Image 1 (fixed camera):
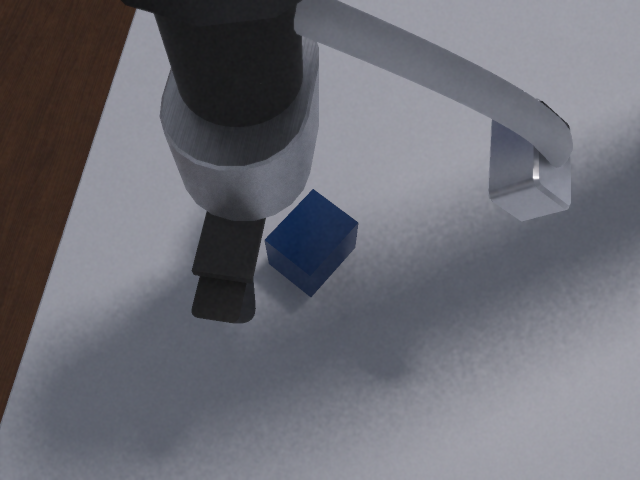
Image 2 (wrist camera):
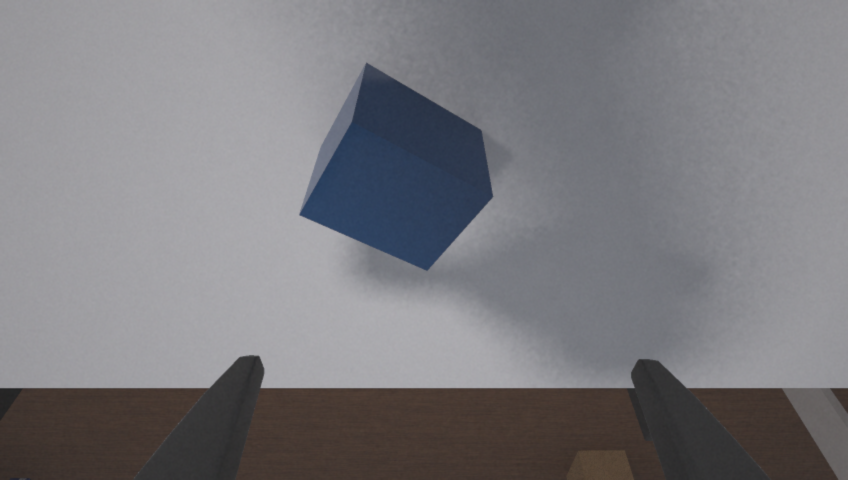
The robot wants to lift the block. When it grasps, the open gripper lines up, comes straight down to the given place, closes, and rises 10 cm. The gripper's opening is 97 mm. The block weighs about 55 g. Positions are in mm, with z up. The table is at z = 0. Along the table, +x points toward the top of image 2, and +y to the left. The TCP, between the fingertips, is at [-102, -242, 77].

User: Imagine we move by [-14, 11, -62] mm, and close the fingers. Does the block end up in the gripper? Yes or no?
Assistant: No

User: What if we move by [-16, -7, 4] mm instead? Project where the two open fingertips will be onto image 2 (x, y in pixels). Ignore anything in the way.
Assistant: [295, 409] and [646, 413]

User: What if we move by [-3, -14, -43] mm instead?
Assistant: [339, 255] and [630, 258]

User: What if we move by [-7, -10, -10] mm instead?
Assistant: [312, 346] and [651, 349]

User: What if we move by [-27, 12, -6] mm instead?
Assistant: [249, 394] and [563, 397]
